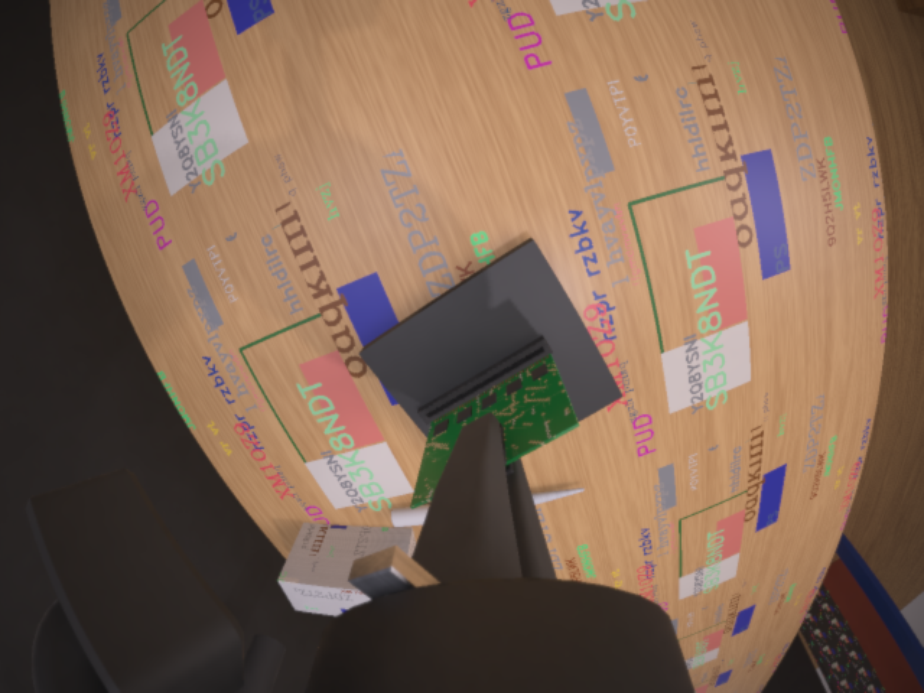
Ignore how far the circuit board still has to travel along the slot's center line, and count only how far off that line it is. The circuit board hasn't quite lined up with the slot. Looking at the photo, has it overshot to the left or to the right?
It has overshot to the right.
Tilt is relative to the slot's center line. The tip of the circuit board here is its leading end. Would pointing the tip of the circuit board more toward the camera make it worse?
No
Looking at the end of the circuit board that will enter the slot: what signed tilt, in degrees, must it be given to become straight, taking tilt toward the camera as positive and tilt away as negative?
2°
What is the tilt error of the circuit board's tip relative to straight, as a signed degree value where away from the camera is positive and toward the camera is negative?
+2°
